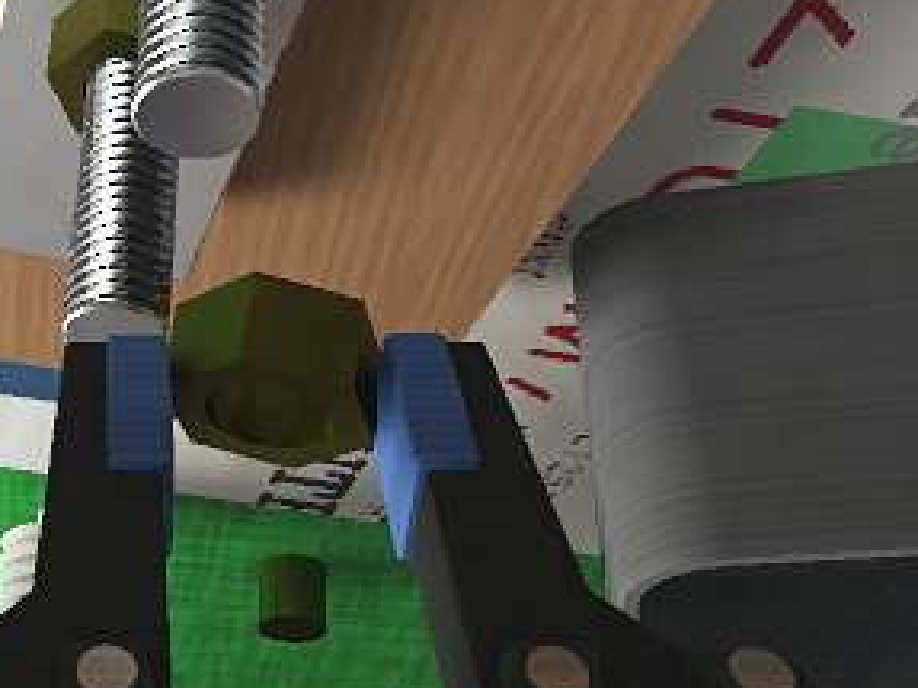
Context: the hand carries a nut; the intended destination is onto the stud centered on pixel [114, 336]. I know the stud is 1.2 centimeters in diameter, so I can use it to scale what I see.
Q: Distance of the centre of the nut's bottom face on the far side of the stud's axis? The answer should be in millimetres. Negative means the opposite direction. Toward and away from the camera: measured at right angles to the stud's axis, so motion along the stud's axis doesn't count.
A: -6.0
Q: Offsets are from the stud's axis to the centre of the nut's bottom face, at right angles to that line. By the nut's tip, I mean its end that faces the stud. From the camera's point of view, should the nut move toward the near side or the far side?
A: Toward the far side.
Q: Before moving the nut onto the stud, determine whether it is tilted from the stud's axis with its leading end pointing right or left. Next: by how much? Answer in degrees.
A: 7° right
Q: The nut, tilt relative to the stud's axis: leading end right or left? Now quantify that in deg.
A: 7° right
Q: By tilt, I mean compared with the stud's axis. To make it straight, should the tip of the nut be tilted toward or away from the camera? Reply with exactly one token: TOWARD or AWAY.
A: AWAY
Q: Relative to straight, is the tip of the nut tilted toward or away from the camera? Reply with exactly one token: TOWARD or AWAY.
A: TOWARD
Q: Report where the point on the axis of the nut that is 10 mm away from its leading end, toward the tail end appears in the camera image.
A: [268, 415]
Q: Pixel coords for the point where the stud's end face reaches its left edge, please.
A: [61, 334]
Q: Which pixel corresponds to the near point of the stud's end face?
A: [113, 306]
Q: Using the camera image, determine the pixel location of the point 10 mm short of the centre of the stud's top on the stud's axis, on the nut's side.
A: [108, 417]
